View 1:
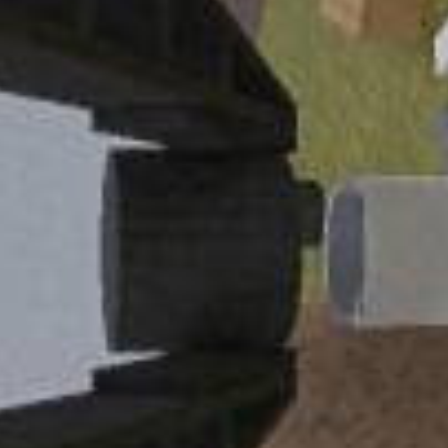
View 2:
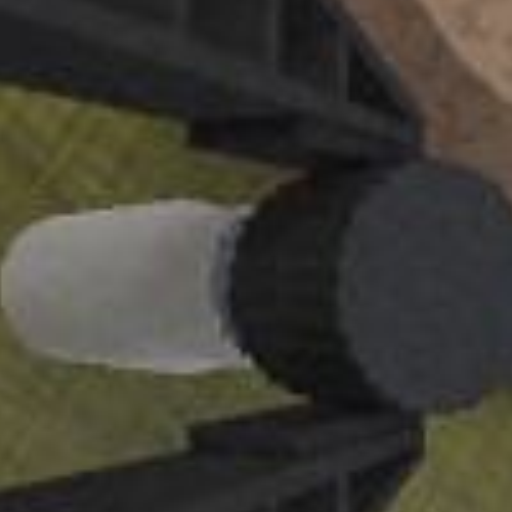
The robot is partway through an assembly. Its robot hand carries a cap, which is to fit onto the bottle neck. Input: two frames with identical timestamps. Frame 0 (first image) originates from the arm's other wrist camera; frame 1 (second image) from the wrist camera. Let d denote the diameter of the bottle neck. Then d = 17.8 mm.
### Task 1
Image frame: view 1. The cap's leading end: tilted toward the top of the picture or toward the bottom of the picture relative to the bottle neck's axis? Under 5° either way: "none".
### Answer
none

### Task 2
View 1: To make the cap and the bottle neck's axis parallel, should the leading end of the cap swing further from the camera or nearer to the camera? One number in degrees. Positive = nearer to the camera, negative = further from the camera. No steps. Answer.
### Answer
0

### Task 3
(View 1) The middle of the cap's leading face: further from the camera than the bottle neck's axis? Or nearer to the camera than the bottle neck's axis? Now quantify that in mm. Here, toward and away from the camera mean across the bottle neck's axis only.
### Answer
further, 0.3 mm

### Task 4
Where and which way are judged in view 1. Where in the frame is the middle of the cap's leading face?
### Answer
(277, 250)

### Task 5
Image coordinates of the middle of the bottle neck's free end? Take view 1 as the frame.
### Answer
(343, 251)

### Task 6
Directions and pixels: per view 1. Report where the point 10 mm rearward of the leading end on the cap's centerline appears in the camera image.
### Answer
(190, 250)

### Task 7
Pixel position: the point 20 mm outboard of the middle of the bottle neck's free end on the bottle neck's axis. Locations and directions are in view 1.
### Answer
(171, 251)

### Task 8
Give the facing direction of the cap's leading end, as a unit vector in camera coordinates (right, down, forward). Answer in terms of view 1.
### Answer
[0.94, 0.00, 0.33]

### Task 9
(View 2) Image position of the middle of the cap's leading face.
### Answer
(326, 287)

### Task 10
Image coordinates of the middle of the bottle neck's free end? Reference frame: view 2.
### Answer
(283, 286)

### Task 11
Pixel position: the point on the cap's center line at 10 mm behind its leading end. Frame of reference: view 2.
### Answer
(383, 287)

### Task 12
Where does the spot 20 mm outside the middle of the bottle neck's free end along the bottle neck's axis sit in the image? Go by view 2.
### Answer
(395, 285)

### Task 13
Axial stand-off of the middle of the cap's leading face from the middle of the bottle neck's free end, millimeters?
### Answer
7.8 mm

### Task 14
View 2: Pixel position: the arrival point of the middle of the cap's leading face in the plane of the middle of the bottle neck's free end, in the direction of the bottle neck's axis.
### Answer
(286, 287)

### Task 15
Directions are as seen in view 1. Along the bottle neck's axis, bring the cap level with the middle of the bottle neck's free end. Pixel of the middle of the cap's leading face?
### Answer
(342, 250)
